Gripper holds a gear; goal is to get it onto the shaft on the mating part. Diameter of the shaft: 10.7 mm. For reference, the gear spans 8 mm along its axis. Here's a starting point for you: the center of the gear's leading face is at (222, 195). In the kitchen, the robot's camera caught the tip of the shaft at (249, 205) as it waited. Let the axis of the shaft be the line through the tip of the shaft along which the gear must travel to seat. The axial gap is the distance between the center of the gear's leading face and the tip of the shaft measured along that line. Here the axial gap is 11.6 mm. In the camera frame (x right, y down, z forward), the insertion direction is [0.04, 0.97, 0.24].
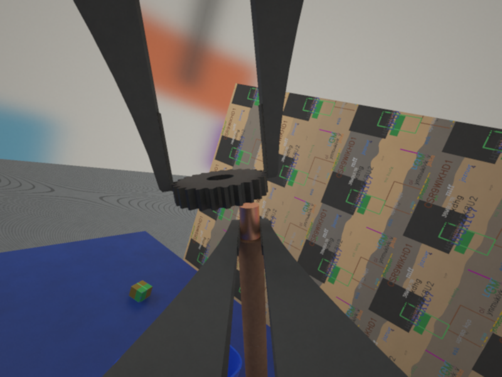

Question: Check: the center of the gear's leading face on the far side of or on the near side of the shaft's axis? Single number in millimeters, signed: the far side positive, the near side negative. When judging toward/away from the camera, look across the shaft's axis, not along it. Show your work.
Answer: Leading end at (222, 195), shaft at (249, 205)
Gap along the axis ≈ 11.6 mm
Pushed straight on, it lands at (224, 220)
Its miss has a component of 13.5 px to the near side
Scale that way ≈ 0.68 px/mm
Offset = 13.5 / 0.68 = 19.9 mm
=> -19.9
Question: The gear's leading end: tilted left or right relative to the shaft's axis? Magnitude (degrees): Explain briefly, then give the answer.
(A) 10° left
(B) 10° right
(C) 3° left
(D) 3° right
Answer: Leading end at (222, 195)
10 mm back along its center line: (219, 172)
If it were straight, that would be at (220, 172)
The difference has a component of 1.3 px left
At about 2.38 px/mm, that's 1.3 / 2.38 = 0.5 mm
Its back end leans asin(0.5 / 10) = 3° that way, so its leading end points right
=> D
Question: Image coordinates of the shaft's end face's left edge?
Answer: (238, 205)
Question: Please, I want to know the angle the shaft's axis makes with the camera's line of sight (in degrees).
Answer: 72
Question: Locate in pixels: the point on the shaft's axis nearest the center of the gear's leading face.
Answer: (248, 183)
